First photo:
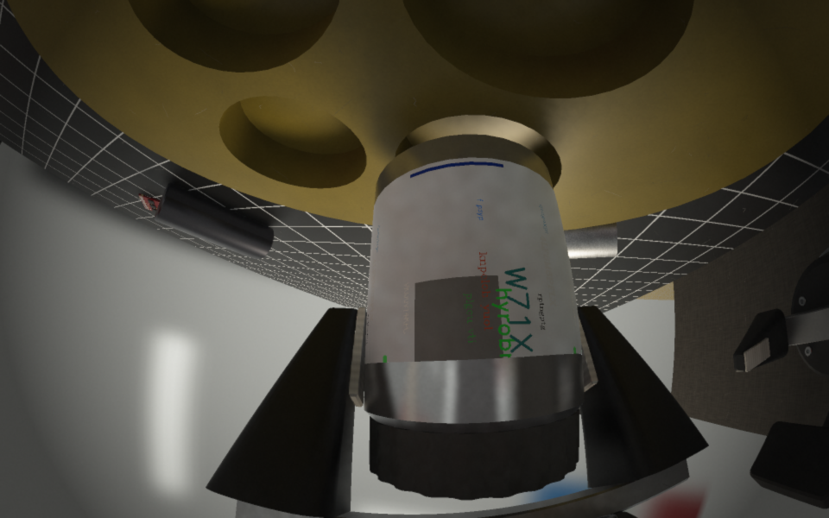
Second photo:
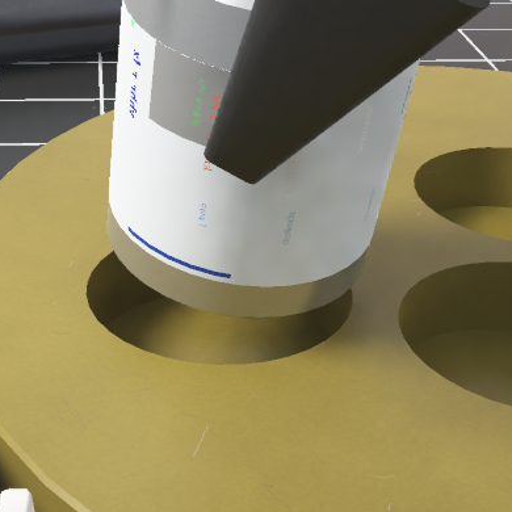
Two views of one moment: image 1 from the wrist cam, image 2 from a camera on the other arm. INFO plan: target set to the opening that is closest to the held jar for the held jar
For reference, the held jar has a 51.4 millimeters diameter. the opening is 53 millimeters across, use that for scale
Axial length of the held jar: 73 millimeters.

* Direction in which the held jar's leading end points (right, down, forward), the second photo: [-0.12, 0.75, 0.65]
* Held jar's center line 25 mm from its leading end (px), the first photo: [469, 271]
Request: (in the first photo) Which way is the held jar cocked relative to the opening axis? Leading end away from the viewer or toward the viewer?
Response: Away
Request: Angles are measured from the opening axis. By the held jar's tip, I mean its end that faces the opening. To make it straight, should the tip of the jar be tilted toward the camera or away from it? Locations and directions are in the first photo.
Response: The tip should be tilted 5.4° toward the camera.
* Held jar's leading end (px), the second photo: [236, 239]
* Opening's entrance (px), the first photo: [477, 172]
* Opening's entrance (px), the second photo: [219, 288]
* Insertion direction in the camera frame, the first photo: [0.13, -0.95, 0.27]
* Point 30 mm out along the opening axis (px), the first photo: [471, 263]
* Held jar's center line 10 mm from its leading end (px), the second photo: [243, 198]
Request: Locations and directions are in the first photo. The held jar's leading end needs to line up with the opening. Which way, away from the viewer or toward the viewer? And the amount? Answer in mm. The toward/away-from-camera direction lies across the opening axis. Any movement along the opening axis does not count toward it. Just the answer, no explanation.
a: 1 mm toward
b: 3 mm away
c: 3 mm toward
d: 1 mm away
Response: b
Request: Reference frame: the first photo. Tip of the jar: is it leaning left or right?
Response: Left.
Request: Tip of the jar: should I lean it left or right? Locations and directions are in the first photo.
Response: Right.
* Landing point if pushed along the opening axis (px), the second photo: [234, 278]
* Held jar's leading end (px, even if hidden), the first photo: [463, 191]
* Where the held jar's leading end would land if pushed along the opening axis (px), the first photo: [465, 166]
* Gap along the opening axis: 9 mm
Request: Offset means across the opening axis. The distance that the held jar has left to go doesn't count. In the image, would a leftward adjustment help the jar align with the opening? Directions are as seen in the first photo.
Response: No
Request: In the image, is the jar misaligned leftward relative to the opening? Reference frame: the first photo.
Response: Yes
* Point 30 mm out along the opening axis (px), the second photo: [225, 149]
